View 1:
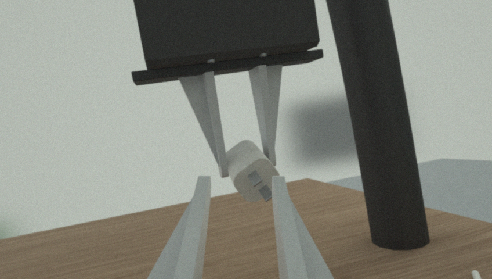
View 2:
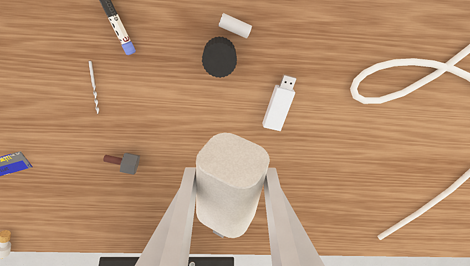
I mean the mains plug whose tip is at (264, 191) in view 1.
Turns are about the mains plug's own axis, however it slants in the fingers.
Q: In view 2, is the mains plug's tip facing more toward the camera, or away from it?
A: Away
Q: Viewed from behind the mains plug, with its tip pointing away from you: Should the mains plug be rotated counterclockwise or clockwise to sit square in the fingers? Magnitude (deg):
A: 29° counterclockwise
